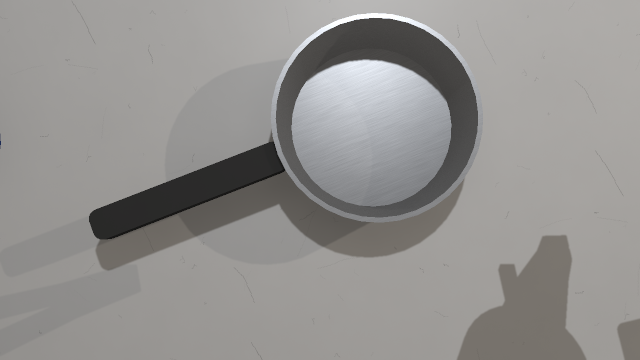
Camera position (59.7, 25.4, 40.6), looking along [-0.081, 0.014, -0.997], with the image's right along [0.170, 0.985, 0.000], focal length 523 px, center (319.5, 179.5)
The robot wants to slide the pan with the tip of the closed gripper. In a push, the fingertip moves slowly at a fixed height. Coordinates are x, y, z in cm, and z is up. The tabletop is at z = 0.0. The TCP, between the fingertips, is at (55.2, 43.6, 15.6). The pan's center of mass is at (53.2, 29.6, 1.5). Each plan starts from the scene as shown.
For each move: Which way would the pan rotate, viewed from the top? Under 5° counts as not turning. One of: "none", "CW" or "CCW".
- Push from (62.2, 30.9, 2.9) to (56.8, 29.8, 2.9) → none
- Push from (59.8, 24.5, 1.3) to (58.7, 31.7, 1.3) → CCW
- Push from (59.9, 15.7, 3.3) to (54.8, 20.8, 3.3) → CW
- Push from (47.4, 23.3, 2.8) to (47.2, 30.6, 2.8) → CW
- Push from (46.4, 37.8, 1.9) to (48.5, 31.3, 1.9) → CCW
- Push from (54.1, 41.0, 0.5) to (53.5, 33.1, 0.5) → none
